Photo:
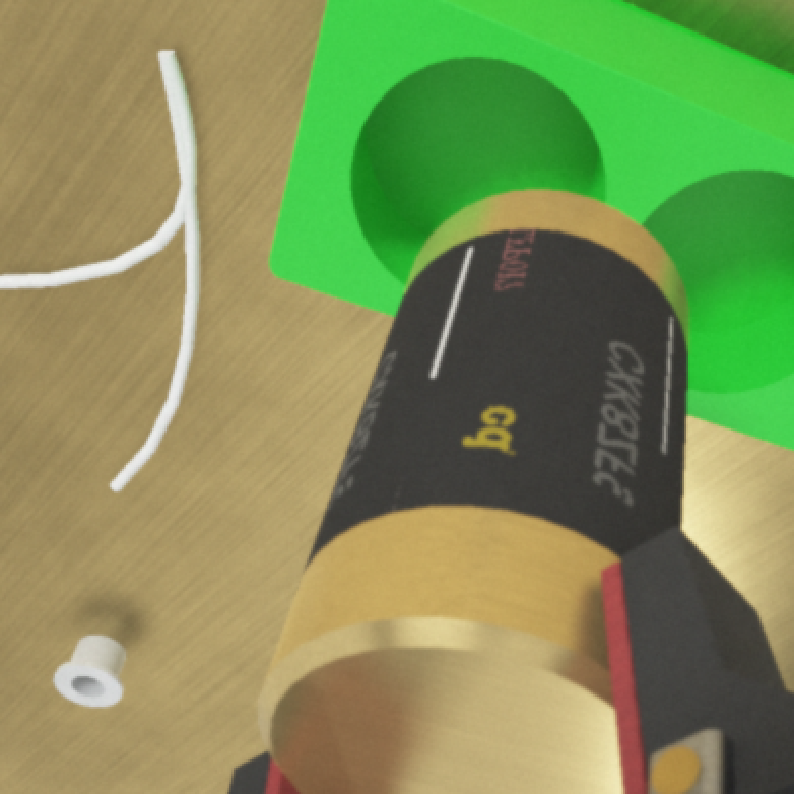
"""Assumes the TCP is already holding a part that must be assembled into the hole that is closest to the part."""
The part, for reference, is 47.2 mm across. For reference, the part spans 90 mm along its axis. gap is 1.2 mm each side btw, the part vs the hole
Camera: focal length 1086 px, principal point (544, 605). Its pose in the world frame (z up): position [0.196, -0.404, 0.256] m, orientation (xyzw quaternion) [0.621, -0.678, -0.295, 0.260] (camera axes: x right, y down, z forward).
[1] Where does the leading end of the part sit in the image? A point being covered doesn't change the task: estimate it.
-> (547, 318)
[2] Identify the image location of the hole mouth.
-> (478, 194)
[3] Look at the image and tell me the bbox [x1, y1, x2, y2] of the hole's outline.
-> [351, 56, 606, 311]
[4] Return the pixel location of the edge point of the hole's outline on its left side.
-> (350, 189)
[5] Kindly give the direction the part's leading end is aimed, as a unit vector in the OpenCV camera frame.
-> [0.11, -0.74, 0.66]
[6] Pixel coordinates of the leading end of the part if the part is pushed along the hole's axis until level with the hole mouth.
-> (544, 212)
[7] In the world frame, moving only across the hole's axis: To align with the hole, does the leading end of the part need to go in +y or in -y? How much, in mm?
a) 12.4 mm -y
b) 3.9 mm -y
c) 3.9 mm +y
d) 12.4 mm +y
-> d
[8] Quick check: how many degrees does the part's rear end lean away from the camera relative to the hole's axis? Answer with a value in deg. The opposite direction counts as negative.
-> 6
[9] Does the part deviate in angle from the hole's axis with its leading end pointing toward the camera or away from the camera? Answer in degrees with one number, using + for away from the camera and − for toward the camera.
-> -6
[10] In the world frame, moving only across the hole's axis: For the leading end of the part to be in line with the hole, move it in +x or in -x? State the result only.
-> +x
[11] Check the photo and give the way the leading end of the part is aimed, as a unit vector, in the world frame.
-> [0.02, -0.10, -0.99]
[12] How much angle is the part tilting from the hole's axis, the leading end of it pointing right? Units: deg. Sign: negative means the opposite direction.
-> 7
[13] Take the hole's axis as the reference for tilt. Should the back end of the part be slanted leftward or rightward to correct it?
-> It should be slanted rightward.
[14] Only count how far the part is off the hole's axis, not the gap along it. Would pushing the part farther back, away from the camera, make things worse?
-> Yes
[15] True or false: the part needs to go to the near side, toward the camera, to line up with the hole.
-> True
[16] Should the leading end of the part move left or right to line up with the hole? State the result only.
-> left
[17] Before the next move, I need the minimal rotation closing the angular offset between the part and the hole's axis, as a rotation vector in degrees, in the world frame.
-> [8, 5, 0]
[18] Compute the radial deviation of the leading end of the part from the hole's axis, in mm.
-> 13.3
